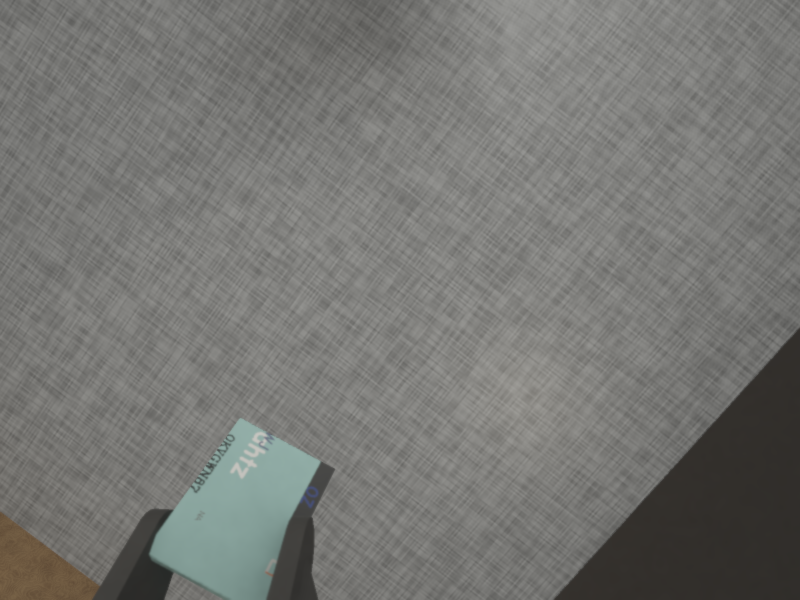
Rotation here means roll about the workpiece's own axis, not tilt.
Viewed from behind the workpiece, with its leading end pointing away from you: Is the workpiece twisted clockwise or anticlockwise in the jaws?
Clockwise
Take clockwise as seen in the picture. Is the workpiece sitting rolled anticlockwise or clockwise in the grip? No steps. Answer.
Clockwise
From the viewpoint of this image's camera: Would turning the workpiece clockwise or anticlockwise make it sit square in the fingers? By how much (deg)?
Anticlockwise, 20°
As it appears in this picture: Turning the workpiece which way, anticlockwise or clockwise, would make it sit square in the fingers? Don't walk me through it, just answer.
Anticlockwise
